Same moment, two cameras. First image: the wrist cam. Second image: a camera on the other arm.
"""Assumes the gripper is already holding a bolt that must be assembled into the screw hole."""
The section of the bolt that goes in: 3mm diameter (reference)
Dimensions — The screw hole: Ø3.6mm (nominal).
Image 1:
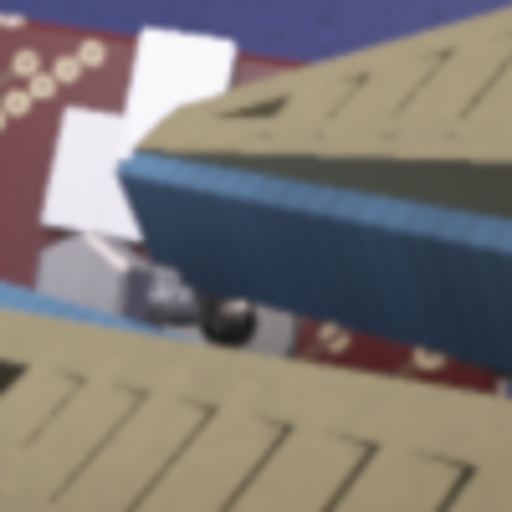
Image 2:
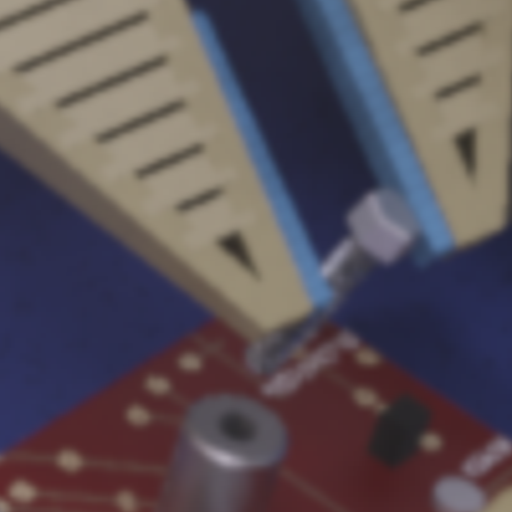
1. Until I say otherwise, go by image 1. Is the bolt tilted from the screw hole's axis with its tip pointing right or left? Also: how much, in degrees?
right, 19.5 degrees

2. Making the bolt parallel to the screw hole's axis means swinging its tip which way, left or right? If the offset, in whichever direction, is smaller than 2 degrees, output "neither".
left

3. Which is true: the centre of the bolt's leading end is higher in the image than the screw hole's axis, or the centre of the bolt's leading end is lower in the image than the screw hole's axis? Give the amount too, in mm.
0.0 mm

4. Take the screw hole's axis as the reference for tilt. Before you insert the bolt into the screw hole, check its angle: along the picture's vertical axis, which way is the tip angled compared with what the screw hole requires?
Up

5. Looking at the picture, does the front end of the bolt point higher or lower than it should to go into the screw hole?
higher
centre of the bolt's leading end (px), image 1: x=224, y=302
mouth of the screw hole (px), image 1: x=228, y=321
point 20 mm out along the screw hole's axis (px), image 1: x=214, y=255
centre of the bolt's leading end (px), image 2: x=259, y=362
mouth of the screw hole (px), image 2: x=238, y=427
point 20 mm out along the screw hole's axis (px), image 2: x=301, y=232
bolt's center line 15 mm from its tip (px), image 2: x=371, y=240
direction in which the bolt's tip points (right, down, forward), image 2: [-0.54, 0.59, 0.60]
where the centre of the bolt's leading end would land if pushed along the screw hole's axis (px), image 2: x=237, y=427
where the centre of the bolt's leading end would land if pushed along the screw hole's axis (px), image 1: x=228, y=321
